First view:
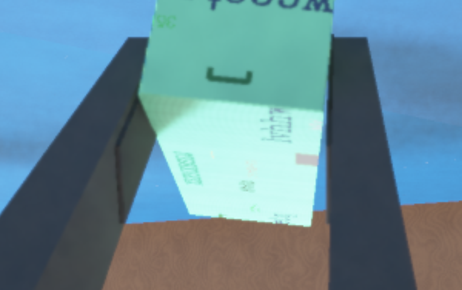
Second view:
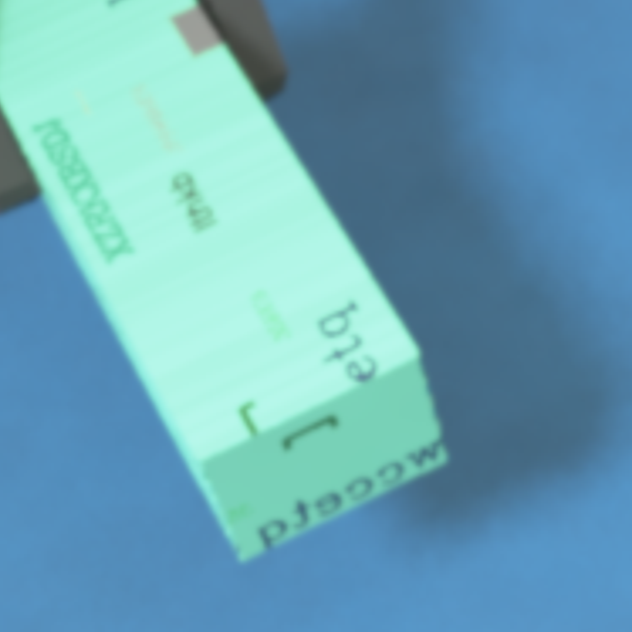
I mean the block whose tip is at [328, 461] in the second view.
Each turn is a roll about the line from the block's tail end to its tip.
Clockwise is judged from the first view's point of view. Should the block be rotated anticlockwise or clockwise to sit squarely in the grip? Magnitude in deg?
5° anticlockwise
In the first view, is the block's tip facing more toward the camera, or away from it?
away
